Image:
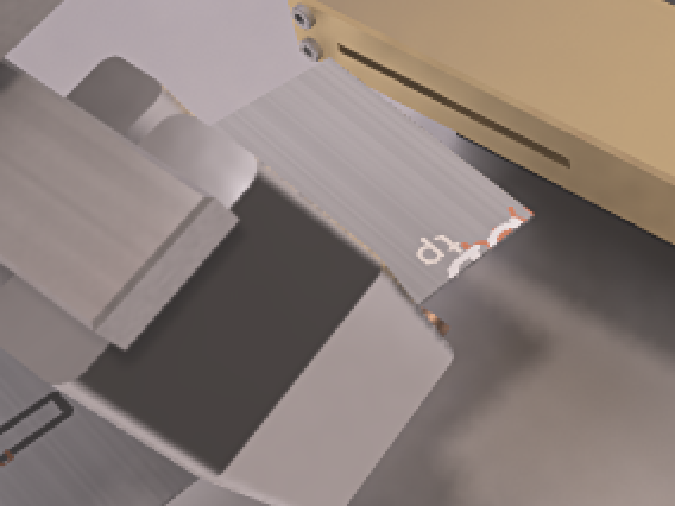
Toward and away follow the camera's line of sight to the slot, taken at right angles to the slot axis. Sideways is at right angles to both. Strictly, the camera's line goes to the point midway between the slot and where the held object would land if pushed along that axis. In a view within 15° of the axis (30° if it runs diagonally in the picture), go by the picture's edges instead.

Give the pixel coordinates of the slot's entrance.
[448, 103]
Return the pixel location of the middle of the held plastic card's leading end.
[427, 133]
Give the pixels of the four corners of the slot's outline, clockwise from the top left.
[337, 42], [569, 159], [570, 169], [339, 51]
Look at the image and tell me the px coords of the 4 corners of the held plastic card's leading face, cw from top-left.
[335, 60], [528, 209], [528, 212], [335, 63]
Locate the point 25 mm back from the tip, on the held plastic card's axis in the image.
[309, 211]
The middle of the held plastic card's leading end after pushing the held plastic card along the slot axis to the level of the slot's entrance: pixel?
[453, 110]
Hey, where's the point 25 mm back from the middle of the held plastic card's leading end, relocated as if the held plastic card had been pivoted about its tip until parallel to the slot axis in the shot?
[322, 223]
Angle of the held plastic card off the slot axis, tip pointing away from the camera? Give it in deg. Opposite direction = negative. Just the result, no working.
-2.4
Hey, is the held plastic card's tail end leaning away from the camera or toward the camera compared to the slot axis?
Away
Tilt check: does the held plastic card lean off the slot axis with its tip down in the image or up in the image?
Down
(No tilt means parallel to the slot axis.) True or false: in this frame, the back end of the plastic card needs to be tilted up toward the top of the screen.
False
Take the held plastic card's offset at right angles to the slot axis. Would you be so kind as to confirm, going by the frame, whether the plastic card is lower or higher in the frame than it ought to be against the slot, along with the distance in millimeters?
Lower, 1.6 mm
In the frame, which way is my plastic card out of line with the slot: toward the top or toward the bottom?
bottom
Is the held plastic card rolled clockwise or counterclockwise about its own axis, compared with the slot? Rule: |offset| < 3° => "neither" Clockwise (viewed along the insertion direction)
Clockwise
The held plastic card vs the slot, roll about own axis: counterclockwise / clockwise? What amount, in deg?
Clockwise, 4.9°
